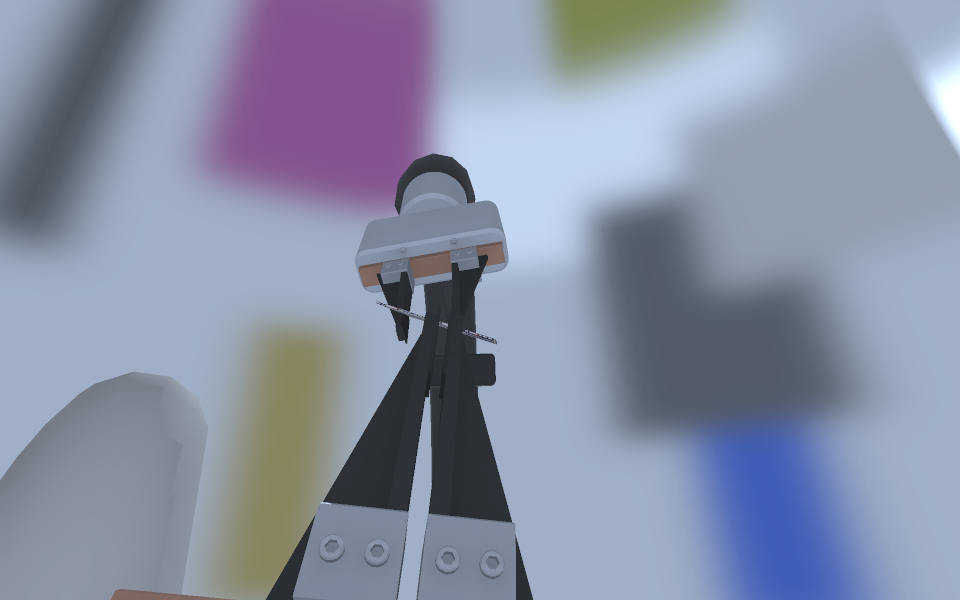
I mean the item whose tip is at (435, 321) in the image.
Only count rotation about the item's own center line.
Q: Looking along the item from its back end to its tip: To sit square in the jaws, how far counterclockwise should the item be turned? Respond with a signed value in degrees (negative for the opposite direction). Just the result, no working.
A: -27
